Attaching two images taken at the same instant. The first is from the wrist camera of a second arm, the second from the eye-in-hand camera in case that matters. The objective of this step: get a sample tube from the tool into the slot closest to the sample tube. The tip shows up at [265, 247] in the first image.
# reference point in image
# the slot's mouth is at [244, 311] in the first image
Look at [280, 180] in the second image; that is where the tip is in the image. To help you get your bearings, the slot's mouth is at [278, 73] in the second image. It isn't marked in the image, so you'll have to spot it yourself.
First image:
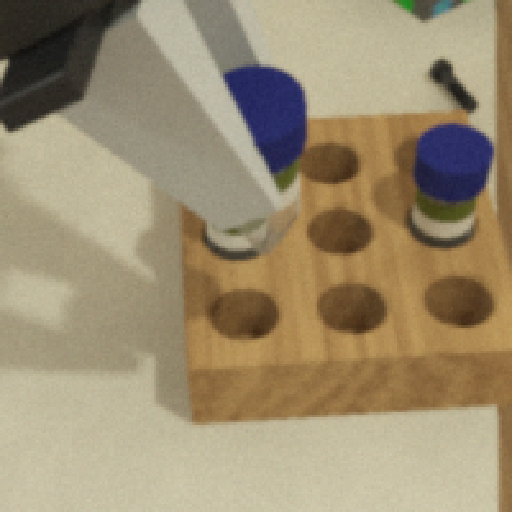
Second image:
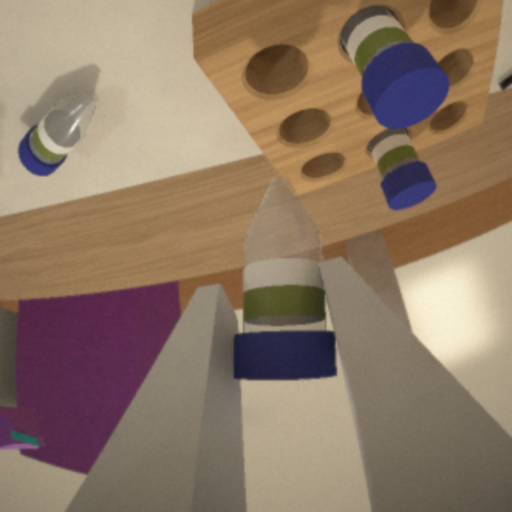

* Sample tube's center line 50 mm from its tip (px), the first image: [255, 114]
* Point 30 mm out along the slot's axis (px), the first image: [241, 238]
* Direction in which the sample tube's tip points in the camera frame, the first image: [0.05, 0.39, 0.92]
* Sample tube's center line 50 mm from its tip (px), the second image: [284, 365]
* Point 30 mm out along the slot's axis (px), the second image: [300, 145]
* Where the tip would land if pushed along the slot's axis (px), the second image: [260, 95]
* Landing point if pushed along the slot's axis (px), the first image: [266, 332]
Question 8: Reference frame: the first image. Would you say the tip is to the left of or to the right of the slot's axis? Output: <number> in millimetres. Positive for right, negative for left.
6.6
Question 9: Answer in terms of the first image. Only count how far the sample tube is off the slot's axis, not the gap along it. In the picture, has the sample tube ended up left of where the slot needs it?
No
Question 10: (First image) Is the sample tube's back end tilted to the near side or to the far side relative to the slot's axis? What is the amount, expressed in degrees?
Near side, 9 deg
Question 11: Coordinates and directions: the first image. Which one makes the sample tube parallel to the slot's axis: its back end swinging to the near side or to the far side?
Far side
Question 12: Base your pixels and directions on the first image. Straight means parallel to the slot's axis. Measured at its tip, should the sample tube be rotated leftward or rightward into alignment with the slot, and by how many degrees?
Leftward, 2°
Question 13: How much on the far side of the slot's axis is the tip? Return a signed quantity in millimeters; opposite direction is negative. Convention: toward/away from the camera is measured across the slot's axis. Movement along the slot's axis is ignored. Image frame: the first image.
-8.7
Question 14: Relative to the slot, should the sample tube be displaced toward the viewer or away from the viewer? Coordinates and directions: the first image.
Away from the viewer
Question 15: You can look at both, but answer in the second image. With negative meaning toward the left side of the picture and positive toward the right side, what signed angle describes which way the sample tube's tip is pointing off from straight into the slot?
+9°
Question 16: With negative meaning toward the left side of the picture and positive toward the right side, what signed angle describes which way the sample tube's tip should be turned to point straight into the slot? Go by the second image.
-9°
